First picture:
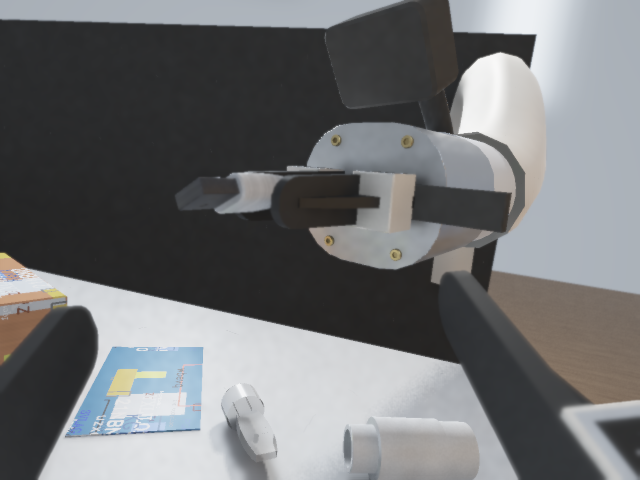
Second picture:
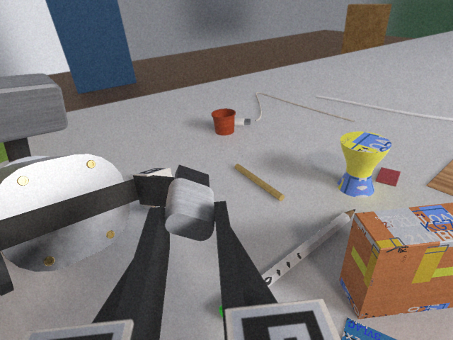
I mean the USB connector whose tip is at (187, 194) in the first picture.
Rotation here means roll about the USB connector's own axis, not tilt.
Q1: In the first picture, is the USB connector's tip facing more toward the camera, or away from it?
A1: toward
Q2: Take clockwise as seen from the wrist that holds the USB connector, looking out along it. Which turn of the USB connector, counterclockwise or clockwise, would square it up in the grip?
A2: counterclockwise
